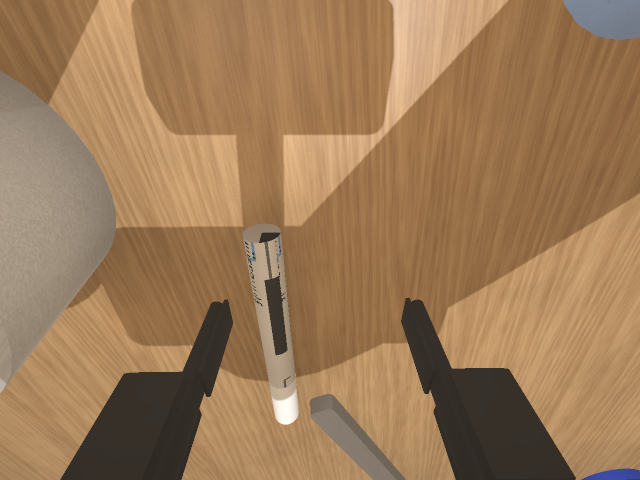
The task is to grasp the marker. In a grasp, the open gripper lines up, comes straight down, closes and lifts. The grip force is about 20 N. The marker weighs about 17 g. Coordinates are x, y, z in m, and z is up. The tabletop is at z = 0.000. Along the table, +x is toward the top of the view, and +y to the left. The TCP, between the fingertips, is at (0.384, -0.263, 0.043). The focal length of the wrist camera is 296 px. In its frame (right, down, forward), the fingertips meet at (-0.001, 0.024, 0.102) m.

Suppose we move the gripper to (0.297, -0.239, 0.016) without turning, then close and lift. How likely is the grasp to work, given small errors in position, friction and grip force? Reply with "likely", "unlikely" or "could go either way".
unlikely
